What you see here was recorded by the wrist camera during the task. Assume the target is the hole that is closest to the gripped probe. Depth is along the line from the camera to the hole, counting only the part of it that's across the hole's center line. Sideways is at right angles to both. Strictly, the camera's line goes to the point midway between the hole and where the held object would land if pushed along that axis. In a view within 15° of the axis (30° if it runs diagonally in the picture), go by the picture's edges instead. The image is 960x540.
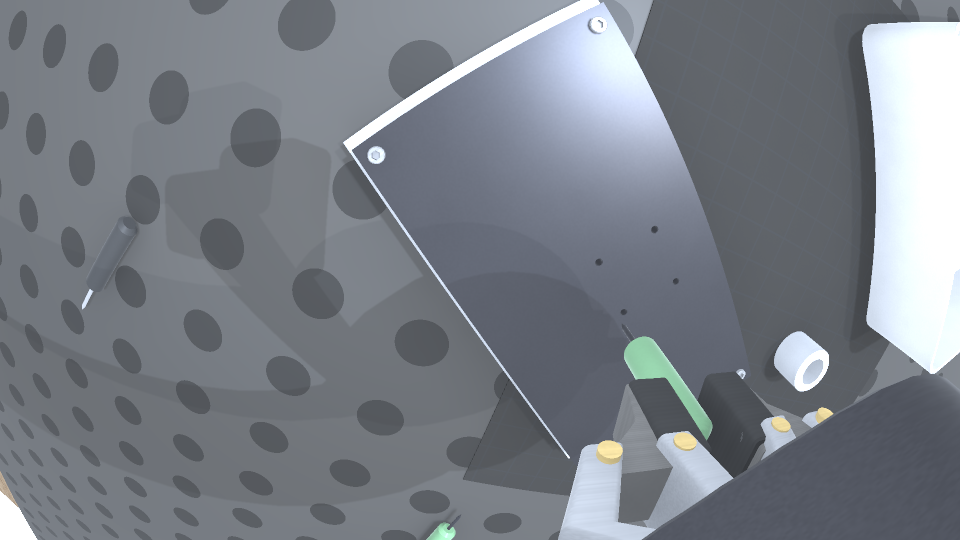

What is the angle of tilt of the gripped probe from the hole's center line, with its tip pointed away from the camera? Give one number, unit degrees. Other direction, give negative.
0
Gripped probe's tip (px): [621, 323]
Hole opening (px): [623, 312]
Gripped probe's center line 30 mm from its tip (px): [655, 375]
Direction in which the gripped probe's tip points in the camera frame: [-0.03, -0.38, 0.92]
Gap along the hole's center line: 0.4 cm
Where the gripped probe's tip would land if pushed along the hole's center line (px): [617, 317]
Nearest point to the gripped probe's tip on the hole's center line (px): [627, 318]
